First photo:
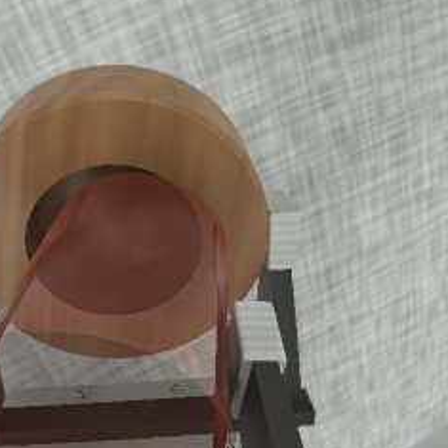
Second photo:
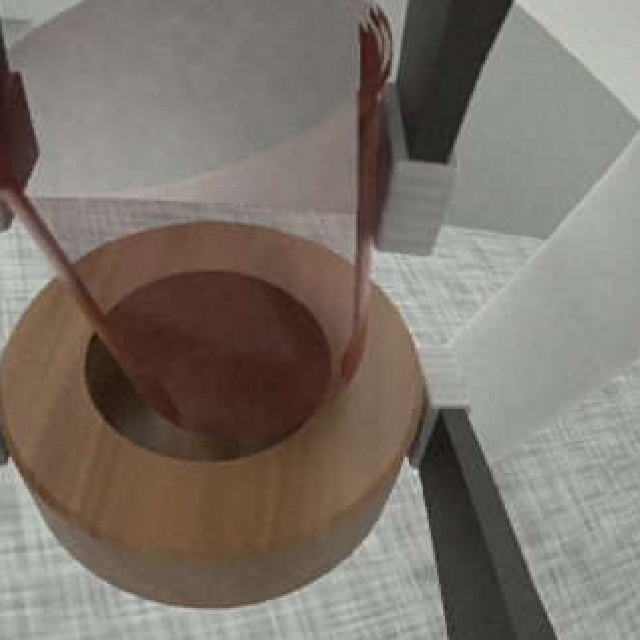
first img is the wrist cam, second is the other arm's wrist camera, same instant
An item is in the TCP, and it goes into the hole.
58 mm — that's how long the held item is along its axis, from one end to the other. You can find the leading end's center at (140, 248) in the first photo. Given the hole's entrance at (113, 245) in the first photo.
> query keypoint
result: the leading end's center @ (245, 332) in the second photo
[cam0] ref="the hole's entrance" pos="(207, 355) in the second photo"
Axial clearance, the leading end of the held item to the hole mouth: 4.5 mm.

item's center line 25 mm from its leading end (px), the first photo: (121, 315)
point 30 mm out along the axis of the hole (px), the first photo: (112, 317)
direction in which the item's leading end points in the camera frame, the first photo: [0.18, -0.69, 0.70]
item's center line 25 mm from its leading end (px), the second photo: (217, 235)
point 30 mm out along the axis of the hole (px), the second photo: (203, 229)
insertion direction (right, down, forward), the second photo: [0.01, 0.59, 0.81]
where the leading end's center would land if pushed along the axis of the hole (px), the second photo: (244, 348)
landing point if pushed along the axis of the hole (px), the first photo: (140, 239)

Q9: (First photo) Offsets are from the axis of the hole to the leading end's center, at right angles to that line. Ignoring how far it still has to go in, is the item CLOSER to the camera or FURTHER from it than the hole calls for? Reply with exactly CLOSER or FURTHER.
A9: CLOSER

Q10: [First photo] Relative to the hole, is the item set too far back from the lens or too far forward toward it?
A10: Too far forward toward the lens, 1.9 mm.

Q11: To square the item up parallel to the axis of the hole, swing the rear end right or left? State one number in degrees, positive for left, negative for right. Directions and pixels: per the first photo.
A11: -11

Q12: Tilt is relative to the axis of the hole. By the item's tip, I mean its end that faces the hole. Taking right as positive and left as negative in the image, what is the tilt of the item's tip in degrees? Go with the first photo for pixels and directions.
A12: 11°

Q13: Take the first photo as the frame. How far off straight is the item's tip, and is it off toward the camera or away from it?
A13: 5°, toward the camera

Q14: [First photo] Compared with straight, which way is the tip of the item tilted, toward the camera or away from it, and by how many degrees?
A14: Toward the camera, 5°
